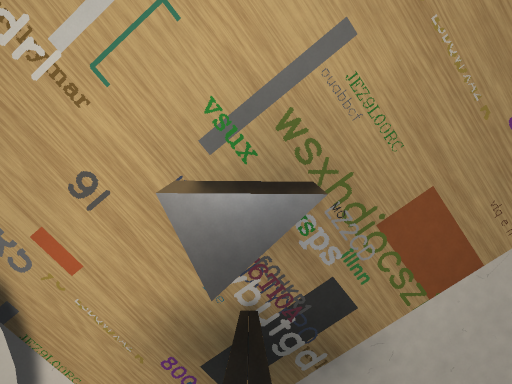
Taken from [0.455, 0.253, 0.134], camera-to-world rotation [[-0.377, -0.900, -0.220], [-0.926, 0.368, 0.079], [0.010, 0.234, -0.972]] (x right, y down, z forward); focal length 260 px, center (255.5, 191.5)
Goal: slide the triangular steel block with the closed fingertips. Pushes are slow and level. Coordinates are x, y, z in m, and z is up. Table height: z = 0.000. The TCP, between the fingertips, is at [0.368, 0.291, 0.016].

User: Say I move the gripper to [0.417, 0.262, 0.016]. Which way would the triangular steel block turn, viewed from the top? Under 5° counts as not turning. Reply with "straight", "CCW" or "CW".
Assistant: CCW
